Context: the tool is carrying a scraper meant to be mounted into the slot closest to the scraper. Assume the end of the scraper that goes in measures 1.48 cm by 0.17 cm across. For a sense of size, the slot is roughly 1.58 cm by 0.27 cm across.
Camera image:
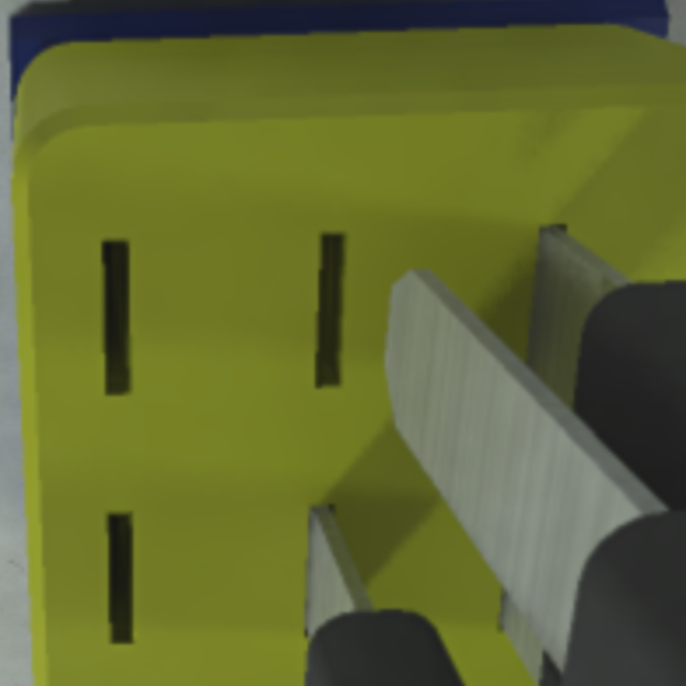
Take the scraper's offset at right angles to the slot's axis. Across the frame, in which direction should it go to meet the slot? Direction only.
left
